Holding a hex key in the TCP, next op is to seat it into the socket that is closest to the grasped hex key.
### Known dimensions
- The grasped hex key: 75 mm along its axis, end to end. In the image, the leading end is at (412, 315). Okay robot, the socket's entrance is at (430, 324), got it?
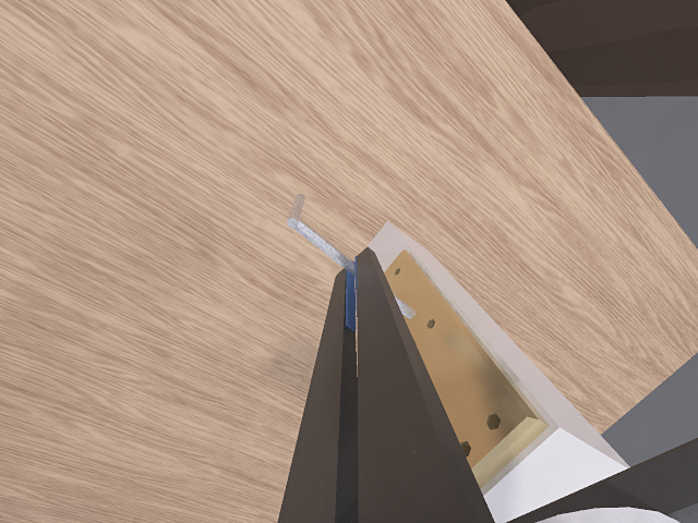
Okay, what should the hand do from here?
Swing the hex key's back end 5° down in the image, pivoting on its leading end. Turn it 11° counterclockwise, as seen from its back end. Move the hex key 1.2 mm up in the image and 1.2 mm farther from the camera. Then guide it straight in.
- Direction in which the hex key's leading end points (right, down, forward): [0.73, 0.59, 0.36]
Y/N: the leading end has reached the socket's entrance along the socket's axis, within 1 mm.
No
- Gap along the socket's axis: 12.8 mm
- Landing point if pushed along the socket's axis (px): (430, 326)
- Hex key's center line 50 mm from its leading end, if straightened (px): (329, 262)
